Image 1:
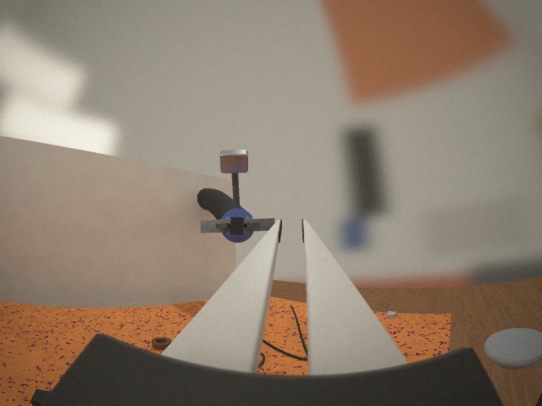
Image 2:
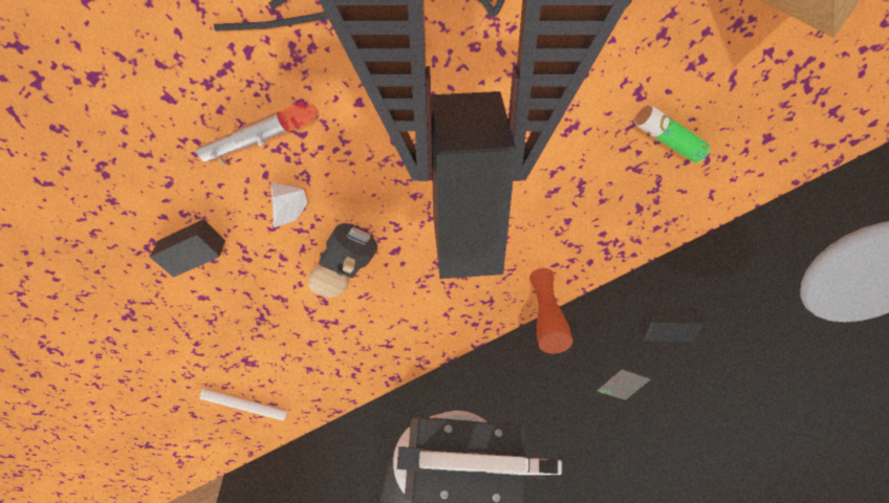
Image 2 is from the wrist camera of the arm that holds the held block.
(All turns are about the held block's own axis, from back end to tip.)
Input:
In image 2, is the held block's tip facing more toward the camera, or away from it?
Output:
away

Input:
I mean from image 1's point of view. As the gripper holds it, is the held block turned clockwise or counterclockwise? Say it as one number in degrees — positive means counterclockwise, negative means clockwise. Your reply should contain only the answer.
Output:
-5

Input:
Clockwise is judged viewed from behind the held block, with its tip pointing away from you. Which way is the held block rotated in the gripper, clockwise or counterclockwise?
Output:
counterclockwise

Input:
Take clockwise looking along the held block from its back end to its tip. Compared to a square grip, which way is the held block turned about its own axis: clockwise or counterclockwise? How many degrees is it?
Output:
5° counterclockwise
